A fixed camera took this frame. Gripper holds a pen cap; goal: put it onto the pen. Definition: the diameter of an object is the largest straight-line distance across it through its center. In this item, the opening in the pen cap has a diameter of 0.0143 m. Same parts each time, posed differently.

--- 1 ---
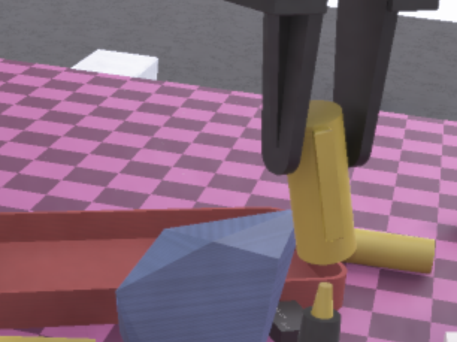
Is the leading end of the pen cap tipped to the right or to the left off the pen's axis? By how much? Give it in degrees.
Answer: Right, 12 degrees
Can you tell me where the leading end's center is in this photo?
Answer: (326, 249)

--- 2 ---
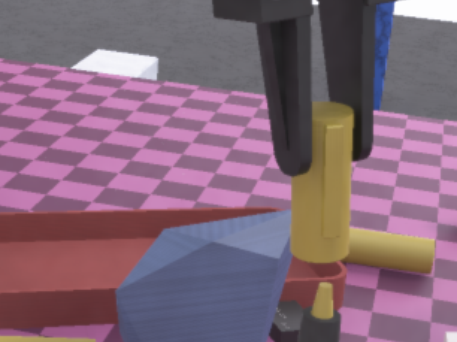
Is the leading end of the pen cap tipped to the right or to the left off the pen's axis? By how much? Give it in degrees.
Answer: Right, 6 degrees
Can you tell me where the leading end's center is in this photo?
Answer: (319, 251)

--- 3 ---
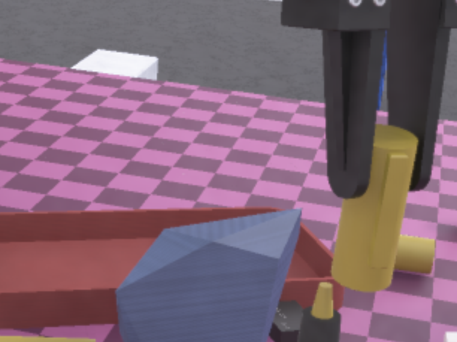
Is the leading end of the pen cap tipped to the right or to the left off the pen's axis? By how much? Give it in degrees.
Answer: Left, 1 degree
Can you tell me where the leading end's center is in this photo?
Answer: (360, 276)

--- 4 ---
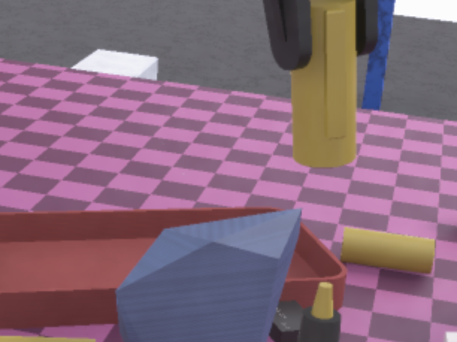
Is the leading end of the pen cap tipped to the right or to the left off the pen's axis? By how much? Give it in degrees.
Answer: Right, 8 degrees
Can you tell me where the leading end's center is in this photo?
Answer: (324, 157)

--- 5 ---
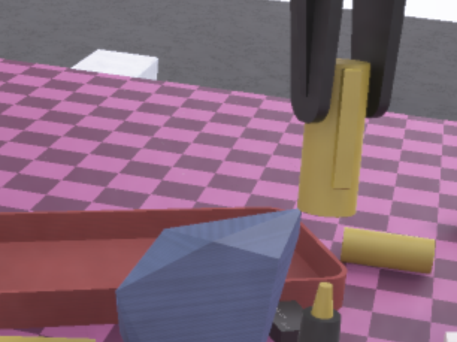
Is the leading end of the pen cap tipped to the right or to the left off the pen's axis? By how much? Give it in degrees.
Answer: Right, 2 degrees
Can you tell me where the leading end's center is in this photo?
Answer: (326, 210)

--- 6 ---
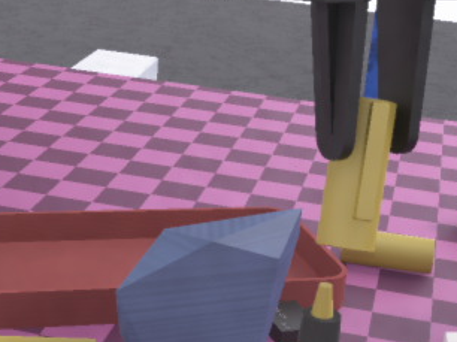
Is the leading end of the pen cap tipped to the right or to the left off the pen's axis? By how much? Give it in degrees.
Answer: Left, 1 degree
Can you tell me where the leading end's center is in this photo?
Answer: (344, 248)

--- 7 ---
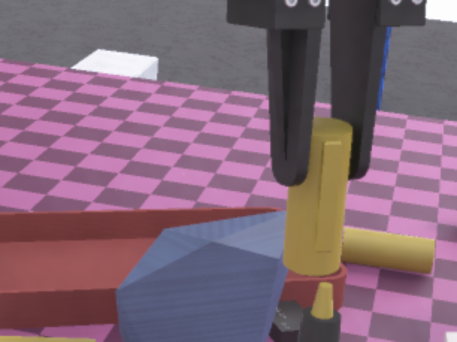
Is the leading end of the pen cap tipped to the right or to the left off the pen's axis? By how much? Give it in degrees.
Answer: Right, 2 degrees
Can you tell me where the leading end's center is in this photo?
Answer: (311, 263)

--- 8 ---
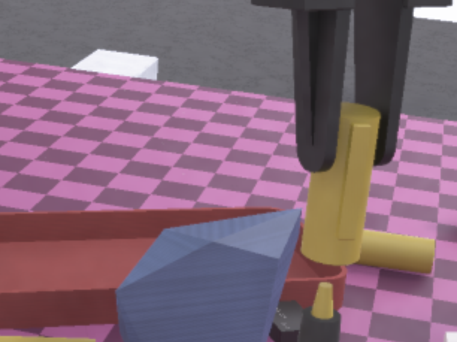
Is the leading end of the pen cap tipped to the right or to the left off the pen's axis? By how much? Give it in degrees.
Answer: 0 degrees
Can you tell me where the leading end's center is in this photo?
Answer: (330, 254)
